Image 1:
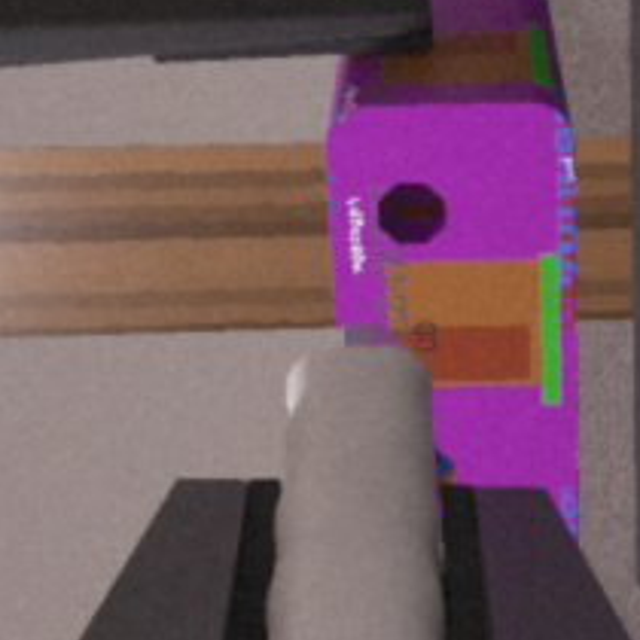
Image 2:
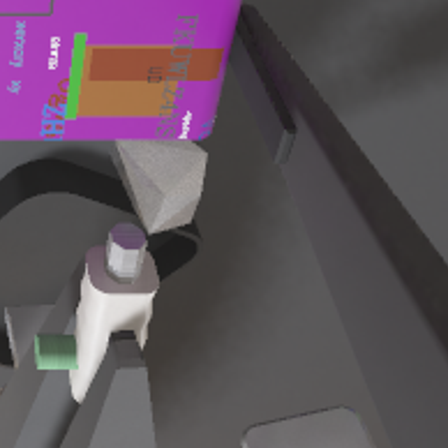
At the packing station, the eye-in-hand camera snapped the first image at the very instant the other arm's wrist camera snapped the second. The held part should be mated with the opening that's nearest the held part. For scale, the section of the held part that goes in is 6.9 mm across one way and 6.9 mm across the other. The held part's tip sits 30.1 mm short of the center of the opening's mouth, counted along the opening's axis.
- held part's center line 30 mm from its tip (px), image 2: (110, 328)
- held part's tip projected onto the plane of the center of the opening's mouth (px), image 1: (375, 204)
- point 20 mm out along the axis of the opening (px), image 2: (124, 185)

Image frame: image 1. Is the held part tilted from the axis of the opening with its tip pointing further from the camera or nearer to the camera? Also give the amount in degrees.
0°
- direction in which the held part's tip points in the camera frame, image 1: [0.03, -0.32, 0.95]
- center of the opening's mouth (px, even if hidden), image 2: (137, 107)

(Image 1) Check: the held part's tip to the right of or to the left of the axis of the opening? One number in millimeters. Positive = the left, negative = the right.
3.9
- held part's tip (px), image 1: (362, 355)

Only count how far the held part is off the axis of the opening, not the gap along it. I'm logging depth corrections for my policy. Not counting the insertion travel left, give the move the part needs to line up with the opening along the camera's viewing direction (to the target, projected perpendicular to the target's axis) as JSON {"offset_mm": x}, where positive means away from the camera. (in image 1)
{"offset_mm": 0.8}

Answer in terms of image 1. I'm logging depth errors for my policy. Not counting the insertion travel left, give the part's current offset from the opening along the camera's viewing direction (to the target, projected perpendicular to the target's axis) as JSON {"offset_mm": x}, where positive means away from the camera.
{"offset_mm": -0.8}
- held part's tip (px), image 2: (128, 236)
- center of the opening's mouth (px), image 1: (411, 213)
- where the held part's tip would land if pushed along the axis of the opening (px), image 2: (148, 121)
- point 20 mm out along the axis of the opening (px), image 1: (408, 309)
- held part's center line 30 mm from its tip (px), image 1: (359, 577)
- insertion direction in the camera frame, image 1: [0.07, -0.32, 0.94]

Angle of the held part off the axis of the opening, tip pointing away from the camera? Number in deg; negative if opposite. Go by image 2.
-2

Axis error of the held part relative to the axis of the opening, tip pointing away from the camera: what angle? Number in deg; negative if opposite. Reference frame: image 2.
-2

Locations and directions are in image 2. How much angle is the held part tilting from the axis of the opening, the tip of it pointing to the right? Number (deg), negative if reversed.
0

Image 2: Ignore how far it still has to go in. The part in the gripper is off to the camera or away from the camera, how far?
To the camera, 3.2 mm.

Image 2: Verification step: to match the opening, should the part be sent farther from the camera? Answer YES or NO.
YES
